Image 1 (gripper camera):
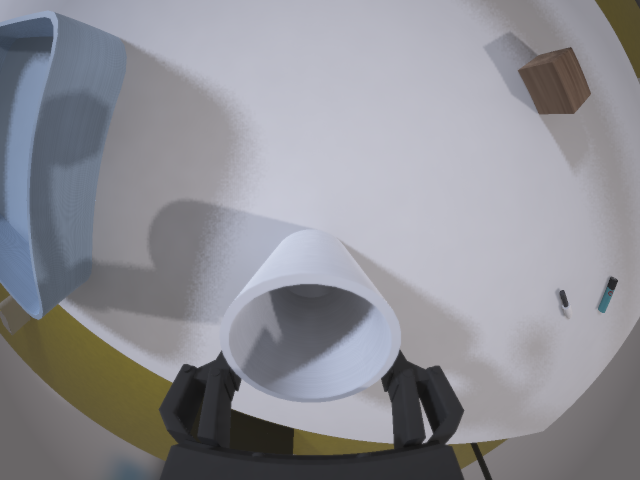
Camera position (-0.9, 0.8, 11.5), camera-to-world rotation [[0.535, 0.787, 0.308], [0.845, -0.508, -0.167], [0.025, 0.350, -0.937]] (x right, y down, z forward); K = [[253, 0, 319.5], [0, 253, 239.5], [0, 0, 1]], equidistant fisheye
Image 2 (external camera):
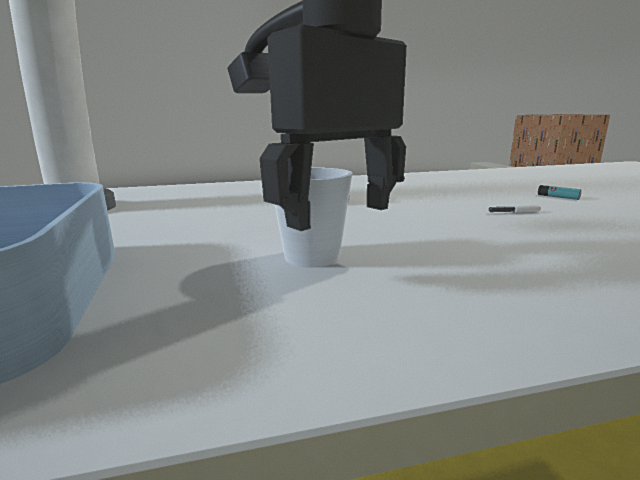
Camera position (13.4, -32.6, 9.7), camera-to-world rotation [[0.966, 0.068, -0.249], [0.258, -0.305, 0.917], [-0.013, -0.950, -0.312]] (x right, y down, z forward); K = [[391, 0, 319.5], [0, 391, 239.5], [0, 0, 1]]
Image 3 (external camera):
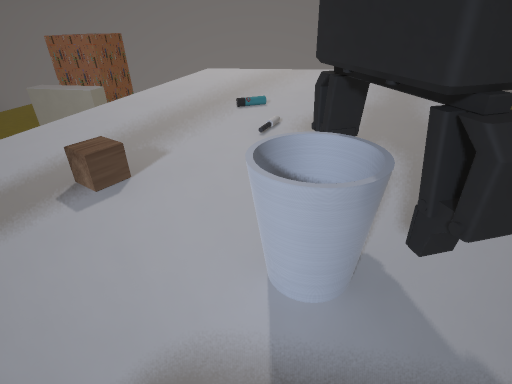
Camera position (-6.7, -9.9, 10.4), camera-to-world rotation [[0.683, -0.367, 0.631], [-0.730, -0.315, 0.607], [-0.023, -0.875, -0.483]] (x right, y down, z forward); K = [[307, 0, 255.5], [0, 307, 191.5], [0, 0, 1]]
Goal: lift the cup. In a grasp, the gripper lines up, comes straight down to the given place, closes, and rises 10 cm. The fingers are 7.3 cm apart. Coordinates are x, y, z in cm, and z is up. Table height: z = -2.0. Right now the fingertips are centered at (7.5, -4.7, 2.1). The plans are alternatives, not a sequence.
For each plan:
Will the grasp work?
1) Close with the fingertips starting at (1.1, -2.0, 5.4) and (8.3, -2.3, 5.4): No
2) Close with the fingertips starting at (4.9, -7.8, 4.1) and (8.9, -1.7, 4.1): No
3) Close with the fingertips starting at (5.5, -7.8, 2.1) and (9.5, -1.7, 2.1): No
